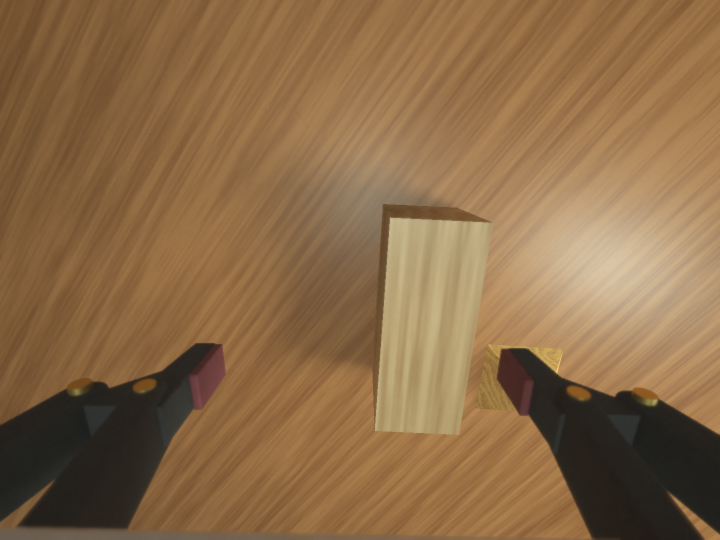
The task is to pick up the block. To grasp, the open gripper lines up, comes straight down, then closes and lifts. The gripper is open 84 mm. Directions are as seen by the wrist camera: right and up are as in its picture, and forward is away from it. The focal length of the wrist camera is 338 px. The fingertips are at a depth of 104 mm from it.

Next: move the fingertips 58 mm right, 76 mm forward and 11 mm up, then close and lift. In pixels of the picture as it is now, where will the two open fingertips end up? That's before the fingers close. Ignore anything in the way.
(391, 301) and (550, 303)

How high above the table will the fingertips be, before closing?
42 mm

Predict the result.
A finger hits the block on the way in.
